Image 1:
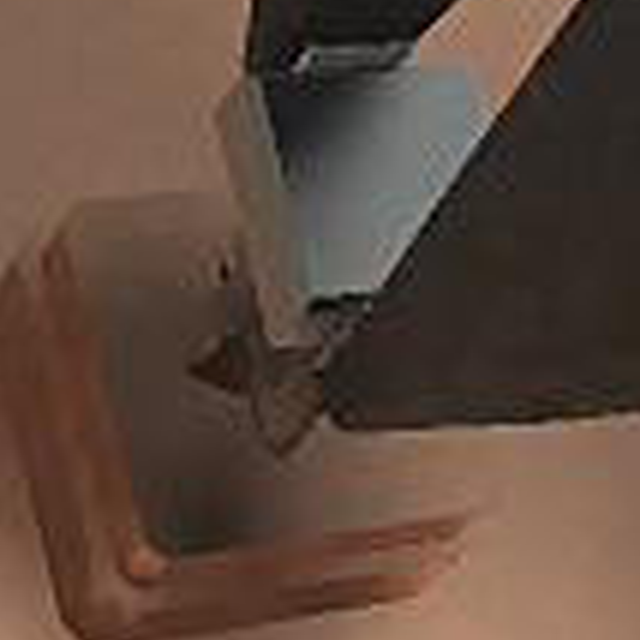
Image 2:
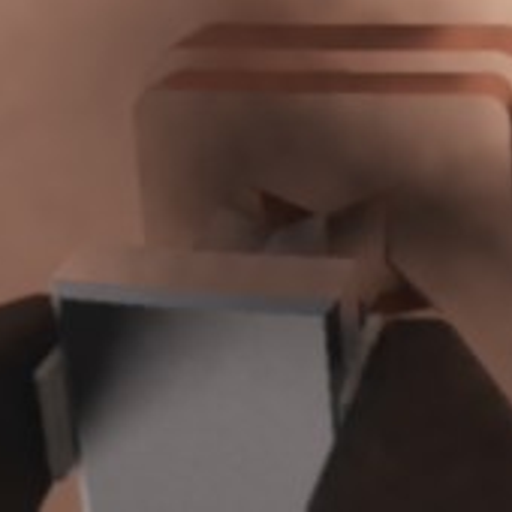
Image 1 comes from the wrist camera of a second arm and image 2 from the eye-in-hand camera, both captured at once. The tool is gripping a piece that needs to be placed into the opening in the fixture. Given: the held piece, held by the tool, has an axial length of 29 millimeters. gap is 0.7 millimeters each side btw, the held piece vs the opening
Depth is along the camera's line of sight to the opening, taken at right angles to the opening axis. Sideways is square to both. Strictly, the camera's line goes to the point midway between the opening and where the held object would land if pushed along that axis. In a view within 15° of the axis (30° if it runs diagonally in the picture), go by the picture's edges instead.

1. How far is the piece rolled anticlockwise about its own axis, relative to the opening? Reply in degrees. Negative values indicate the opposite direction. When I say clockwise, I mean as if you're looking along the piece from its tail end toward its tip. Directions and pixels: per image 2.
-1.3
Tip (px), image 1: [278, 308]
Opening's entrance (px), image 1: [285, 354]
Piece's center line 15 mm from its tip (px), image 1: [335, 243]
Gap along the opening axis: 0 mm
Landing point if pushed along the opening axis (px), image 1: [276, 310]
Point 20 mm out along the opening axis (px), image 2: [275, 374]
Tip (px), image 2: [279, 276]
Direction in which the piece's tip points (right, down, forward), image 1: [-0.34, 0.38, 0.86]
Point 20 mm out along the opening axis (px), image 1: [366, 261]
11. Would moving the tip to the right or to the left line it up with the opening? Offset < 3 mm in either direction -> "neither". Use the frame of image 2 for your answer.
Right
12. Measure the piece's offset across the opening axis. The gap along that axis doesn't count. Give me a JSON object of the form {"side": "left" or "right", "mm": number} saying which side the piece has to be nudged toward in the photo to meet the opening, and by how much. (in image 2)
{"side": "right", "mm": 4}
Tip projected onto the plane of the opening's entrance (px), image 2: [280, 274]
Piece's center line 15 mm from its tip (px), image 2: [242, 347]
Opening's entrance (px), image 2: [327, 279]
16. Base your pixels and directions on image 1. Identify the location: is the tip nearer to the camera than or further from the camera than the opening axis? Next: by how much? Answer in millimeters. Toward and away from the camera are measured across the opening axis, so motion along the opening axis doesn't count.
Further, 3 mm
